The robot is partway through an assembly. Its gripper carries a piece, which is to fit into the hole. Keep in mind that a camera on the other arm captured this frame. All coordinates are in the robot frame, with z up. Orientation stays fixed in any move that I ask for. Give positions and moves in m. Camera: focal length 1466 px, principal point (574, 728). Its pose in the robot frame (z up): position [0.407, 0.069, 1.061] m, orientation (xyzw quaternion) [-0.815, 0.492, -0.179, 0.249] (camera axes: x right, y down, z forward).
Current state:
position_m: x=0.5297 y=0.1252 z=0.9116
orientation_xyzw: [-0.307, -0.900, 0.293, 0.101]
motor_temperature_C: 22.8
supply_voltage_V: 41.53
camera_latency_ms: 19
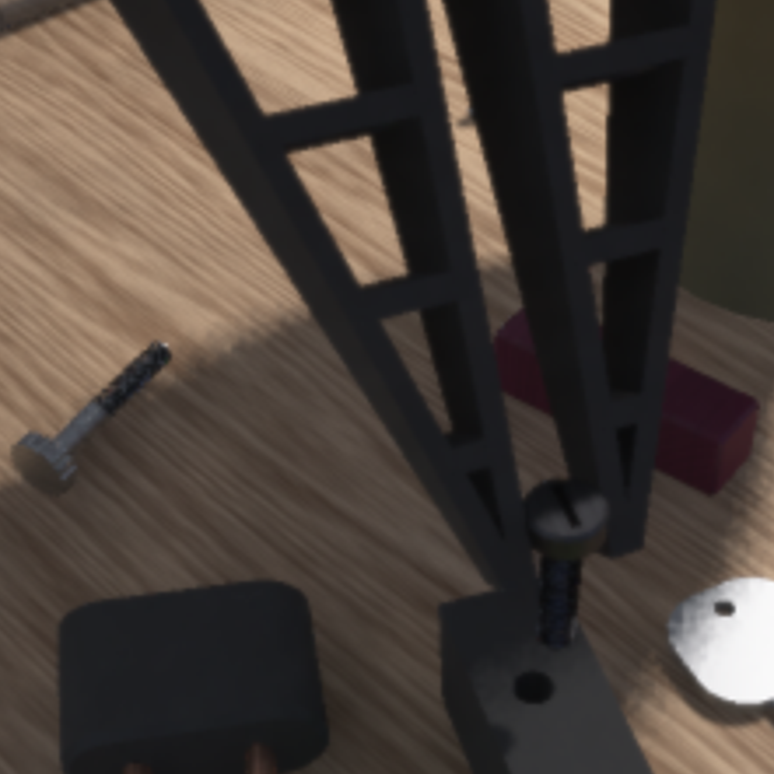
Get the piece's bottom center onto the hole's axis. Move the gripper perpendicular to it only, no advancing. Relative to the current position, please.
x=-0.0028 y=0.0018 z=0.0000

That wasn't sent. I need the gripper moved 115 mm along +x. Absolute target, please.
x=0.6447 y=0.1252 z=0.9116
